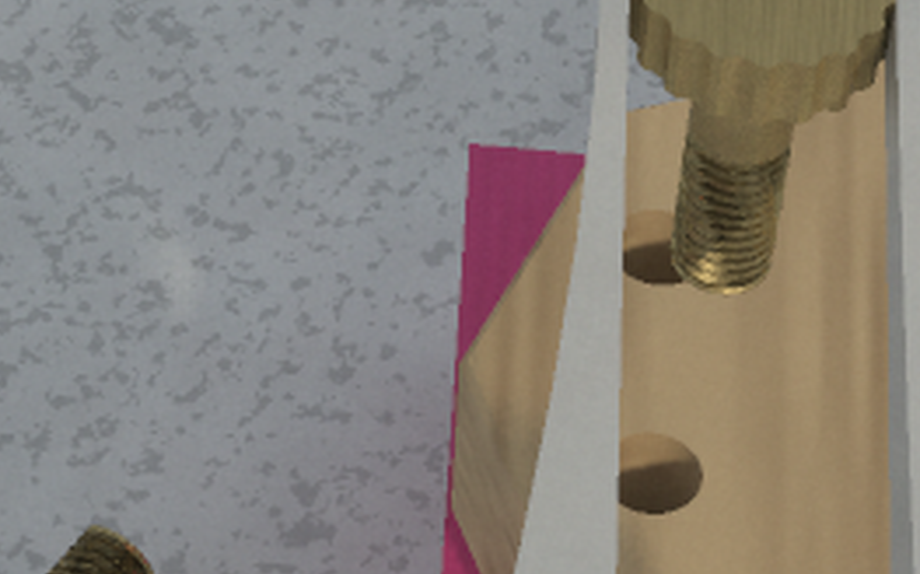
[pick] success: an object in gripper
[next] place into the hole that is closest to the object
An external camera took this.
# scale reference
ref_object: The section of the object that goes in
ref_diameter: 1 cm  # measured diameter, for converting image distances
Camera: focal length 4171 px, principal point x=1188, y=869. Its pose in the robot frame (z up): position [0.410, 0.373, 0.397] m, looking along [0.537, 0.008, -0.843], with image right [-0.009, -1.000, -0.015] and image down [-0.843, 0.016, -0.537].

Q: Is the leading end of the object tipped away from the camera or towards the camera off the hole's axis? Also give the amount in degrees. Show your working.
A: Leading end at x=720, y=258
30 mm back along its center line: x=753, y=40
If it were straight, that would be at x=749, y=40
The difference has a component of 0.6 px away from the camera
At about 8.09 px/mm, that's 0.6 / 8.09 = 0.1 mm
Its tail end leans asin(0.1 / 30) = 0° that way
So: 0°
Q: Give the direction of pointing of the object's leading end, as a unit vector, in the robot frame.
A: [-0.01, 0.21, -0.98]
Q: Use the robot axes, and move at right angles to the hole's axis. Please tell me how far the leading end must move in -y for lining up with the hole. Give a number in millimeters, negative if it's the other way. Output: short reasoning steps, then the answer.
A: Move right ≈ -4.1 mm, along [-0.04, -0.98, -0.19]
Move away from the camera ≈ -0.1 mm, along [1.00, -0.04, -0.01]
y: -4.1 × -0.98 + -0.1 × -0.04 = 4.0 mm
So: -4.0
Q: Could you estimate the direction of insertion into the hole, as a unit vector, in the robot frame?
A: [-0.01, 0.19, -0.98]
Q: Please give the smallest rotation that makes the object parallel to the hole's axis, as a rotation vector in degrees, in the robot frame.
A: [-1, 0, 0]
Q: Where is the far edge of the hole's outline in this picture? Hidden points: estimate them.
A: x=656, y=433
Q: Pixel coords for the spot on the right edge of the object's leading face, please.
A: x=770, y=265
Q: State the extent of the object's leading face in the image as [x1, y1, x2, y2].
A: [670, 220, 770, 296]
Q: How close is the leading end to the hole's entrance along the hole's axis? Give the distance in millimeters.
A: 34.6 mm
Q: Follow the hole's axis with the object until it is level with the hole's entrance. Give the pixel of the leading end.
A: x=691, y=478
